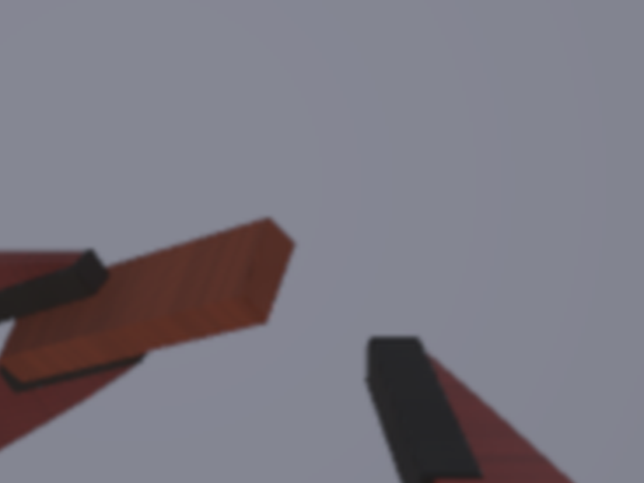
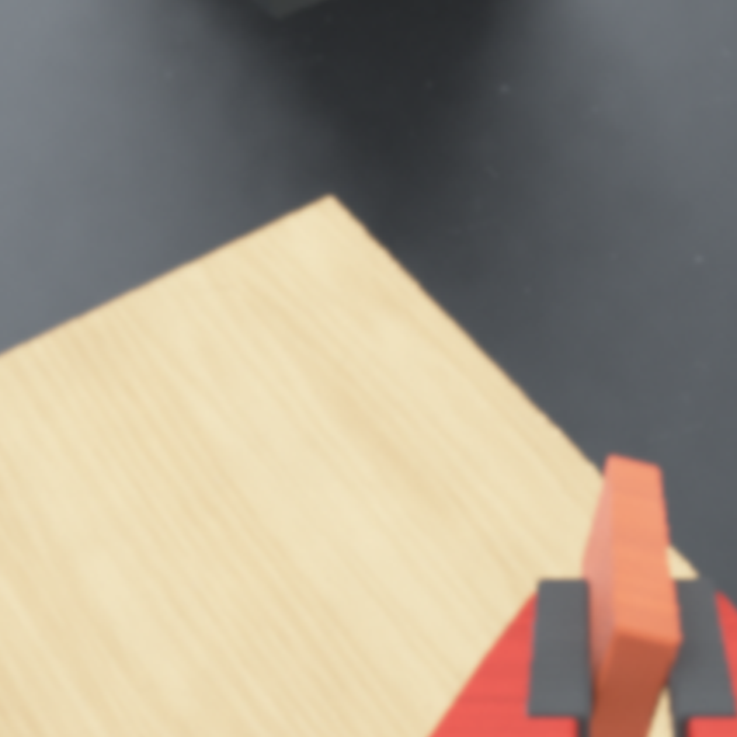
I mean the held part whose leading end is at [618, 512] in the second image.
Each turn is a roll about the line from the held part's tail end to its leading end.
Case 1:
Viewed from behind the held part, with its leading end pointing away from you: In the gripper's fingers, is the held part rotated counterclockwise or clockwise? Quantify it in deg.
clockwise, 15 deg

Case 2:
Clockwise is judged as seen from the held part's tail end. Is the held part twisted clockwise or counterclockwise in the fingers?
clockwise

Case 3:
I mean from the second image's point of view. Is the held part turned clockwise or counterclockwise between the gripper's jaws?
clockwise

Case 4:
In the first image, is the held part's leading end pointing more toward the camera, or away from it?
toward
